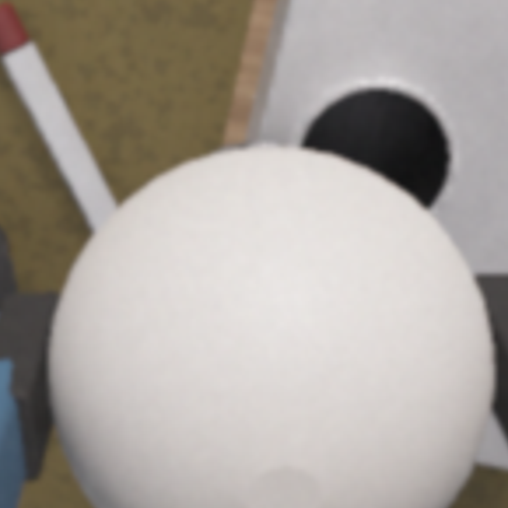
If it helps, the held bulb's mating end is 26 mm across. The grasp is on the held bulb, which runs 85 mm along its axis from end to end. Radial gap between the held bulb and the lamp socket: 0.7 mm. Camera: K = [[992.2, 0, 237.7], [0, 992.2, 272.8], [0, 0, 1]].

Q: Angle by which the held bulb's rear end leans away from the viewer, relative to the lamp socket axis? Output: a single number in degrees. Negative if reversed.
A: 1
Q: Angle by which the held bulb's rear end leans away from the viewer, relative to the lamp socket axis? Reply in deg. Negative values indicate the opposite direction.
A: 1
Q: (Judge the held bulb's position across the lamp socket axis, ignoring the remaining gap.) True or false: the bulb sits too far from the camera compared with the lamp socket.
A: True
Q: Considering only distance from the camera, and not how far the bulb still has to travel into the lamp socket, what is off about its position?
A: It is too far from the camera
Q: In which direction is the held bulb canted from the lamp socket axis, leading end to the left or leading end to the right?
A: Left
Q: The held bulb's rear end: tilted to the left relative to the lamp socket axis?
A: No
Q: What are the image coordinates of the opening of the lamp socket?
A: (373, 163)
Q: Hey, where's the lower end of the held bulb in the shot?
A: (251, 208)
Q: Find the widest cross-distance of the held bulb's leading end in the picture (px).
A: 131
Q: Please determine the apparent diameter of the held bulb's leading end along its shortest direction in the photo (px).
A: 122
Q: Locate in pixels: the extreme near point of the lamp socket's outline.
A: (364, 88)
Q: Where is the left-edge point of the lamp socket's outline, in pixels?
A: (297, 175)
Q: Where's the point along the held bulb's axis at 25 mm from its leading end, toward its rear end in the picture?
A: (257, 262)
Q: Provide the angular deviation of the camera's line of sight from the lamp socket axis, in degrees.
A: 18
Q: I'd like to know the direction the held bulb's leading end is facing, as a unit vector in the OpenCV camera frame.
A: [-0.03, -0.40, 0.91]
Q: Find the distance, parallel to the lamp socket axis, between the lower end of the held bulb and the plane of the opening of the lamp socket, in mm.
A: 2 mm
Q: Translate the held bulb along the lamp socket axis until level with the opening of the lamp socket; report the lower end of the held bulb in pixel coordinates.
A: (251, 204)
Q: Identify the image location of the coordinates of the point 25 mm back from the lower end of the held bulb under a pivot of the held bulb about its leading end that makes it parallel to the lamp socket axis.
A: (249, 261)
